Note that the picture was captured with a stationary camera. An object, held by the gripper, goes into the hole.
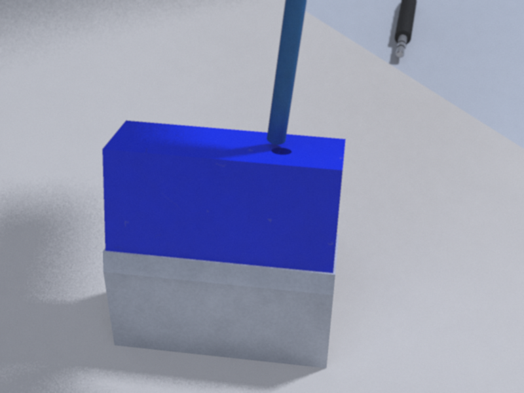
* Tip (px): (276, 139)
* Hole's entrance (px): (281, 151)
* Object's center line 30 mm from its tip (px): (291, 31)
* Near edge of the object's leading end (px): (275, 144)
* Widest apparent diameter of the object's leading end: 19 px
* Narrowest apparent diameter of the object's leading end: 11 px
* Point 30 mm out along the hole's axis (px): (288, 30)
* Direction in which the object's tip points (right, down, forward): [-0.11, 0.77, 0.63]
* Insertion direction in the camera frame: [-0.05, 0.91, 0.41]
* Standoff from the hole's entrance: 2.2 mm
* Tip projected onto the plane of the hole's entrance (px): (275, 147)

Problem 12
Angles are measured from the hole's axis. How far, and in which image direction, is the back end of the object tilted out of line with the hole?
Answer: 4° to the right

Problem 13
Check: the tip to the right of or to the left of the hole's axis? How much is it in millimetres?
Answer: Left, 1.5 mm

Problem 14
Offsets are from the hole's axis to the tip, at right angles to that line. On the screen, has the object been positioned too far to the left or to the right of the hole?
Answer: It has been positioned too far to the left.

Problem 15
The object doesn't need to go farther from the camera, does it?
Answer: No, it doesn't.

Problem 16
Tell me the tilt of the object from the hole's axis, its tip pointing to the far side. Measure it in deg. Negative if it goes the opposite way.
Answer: 15
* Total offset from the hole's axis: 2.9 mm
